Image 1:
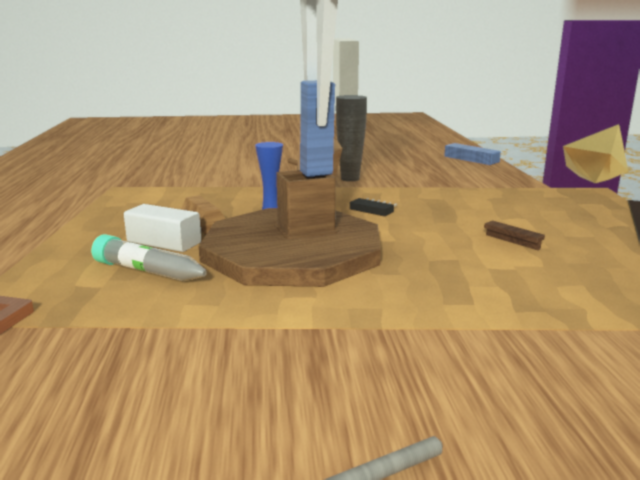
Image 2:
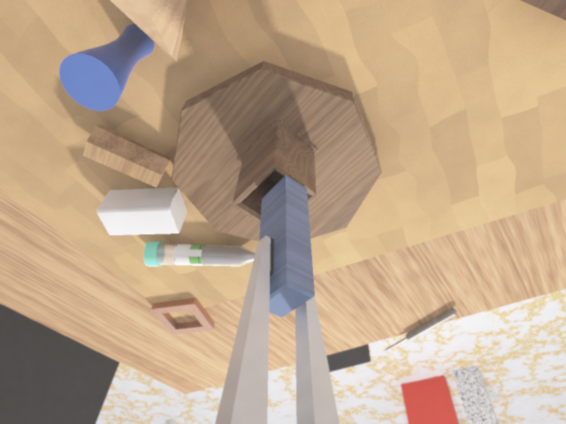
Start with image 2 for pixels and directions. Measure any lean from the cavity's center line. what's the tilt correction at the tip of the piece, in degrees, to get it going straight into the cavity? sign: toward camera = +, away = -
-2°
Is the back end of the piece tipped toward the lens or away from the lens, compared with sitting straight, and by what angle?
Away from the lens, 2°
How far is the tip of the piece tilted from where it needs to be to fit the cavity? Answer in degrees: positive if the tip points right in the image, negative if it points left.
-3°
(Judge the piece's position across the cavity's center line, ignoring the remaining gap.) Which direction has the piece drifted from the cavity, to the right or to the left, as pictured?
It has drifted to the right.
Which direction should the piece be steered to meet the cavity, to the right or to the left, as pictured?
It should be steered to the left.
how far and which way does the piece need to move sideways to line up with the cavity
4.5 mm left
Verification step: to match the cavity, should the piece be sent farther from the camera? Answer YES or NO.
YES
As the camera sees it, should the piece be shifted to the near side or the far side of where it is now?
the far side
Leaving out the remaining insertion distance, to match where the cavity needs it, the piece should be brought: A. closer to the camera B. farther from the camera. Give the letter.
B
